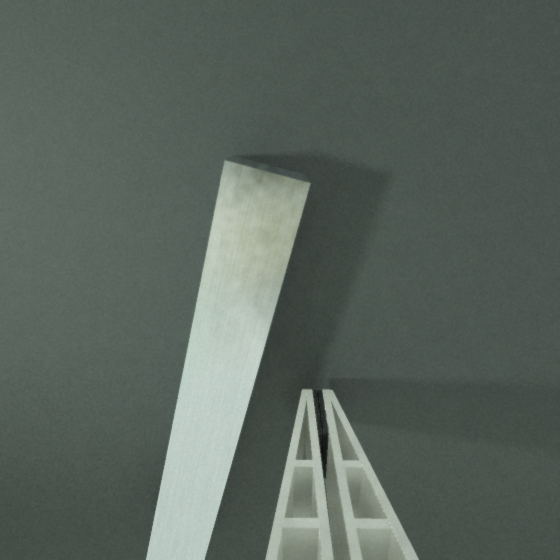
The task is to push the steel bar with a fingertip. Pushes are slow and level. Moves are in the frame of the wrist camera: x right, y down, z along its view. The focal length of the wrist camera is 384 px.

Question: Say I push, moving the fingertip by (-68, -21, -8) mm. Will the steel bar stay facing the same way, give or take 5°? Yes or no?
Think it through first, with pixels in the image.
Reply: The push goes from (316, 410) to (58, 342).
In the image, it goes mostly left.
The center of mass is at (214, 396).
The push's line passes above the center of mass.
Pushing left, above the center of mass, turns it counterclockwise.
Answer: No

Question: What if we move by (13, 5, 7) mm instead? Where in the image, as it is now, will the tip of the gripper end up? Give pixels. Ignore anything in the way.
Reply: (358, 419)

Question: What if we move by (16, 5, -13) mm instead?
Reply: (384, 449)
